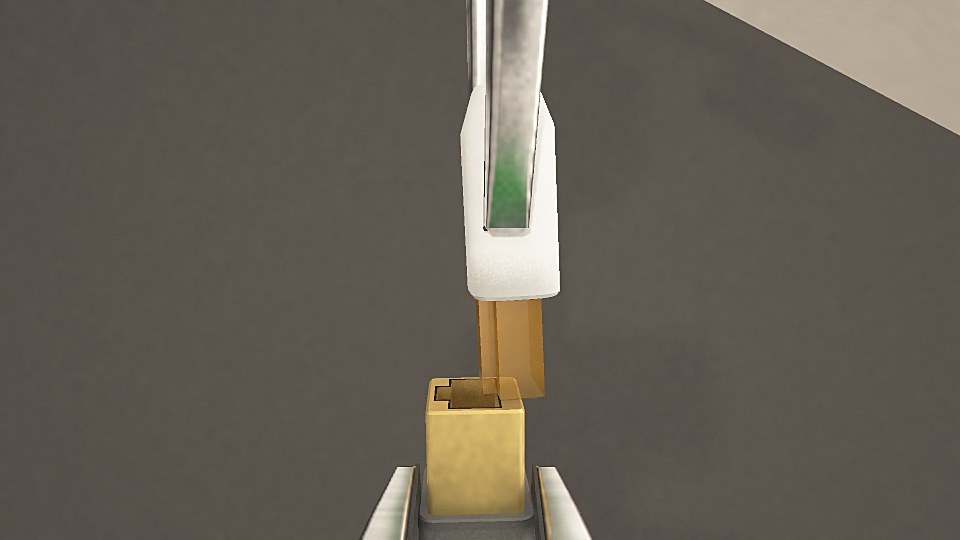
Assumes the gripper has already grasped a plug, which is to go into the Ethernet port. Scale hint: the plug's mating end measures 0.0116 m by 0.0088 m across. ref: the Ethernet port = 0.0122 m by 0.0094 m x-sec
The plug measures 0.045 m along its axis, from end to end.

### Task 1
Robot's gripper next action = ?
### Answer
Swing the plug's rear end 2 degrees to the right and 3 degrees toward the viewer, pivoting on its tip. Turn it 4 degrees clockwise, as seen from its rear end. Move the plug 0.66 cm to the left. Then guide it straight in.
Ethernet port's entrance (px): [473, 392]
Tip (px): [516, 388]
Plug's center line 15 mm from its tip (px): [512, 293]

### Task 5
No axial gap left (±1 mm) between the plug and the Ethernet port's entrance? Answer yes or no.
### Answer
Yes
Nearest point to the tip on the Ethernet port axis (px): [473, 389]
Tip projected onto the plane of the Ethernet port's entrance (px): [516, 392]
